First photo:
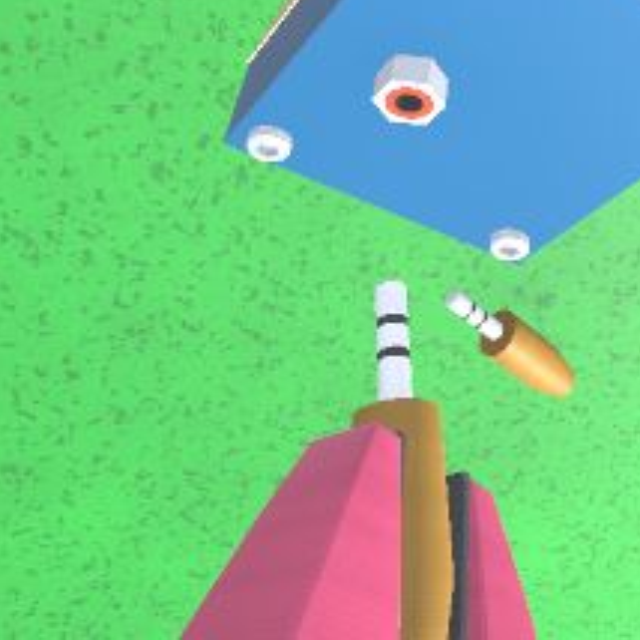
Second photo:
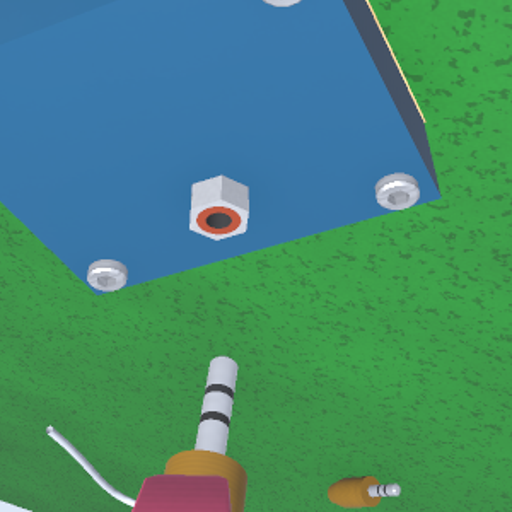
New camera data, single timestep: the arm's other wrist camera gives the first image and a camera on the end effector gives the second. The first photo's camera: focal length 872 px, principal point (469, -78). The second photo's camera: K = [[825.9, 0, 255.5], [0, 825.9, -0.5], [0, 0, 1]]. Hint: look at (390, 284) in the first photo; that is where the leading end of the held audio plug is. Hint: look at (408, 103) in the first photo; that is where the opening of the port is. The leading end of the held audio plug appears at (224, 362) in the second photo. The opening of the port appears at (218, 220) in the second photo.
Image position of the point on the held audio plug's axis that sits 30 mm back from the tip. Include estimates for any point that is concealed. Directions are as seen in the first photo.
(404, 607)

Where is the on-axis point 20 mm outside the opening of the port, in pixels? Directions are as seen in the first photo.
(389, 239)

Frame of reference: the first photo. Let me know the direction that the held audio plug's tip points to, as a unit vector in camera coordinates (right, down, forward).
[-0.11, -0.66, 0.74]

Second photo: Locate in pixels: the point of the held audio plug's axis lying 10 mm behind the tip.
(212, 439)

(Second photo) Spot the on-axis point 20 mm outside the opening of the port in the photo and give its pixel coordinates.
(215, 347)

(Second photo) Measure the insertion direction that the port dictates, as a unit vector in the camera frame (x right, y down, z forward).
[-0.01, -0.62, 0.79]

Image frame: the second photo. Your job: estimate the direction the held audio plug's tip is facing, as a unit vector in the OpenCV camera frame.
[0.11, -0.51, 0.85]

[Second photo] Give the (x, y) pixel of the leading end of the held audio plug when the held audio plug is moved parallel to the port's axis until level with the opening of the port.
(227, 207)

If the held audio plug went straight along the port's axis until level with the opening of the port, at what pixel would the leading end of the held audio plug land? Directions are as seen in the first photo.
(412, 118)

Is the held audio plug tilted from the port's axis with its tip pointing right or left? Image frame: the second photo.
Right

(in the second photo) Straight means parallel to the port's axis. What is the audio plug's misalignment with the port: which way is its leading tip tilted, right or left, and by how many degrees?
Right, 7.3 degrees

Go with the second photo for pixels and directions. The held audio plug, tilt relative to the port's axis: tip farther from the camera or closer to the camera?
Farther

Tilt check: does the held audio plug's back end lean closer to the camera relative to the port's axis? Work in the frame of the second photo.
Yes

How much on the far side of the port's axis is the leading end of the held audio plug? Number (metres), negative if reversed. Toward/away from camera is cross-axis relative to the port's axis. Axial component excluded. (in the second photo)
-0.003

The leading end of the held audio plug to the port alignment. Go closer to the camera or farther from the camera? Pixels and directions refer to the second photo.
Farther

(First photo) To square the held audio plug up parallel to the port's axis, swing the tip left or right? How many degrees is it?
Right, 10.0 deg
